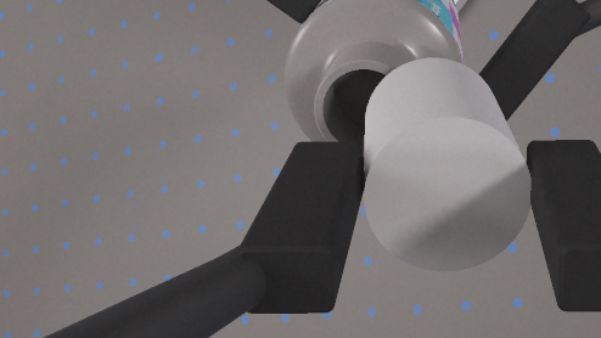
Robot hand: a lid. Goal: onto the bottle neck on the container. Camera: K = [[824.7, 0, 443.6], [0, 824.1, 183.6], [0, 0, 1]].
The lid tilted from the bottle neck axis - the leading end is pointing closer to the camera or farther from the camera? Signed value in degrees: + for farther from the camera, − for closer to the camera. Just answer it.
-1
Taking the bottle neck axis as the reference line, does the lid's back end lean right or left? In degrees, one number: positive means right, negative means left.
5
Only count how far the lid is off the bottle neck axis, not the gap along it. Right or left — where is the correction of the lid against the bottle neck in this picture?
Left
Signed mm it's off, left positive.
-11.4 mm
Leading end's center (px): [432, 123]
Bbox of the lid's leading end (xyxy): [365, 57, 498, 184]
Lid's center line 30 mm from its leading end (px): [448, 194]
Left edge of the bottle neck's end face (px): [313, 101]
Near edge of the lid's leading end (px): [445, 58]
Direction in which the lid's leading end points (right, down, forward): [-0.08, -0.39, 0.92]
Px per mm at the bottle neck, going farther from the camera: 5.7
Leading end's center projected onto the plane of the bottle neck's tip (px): [432, 119]
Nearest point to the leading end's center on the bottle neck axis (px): [364, 114]
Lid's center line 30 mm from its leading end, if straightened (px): [429, 186]
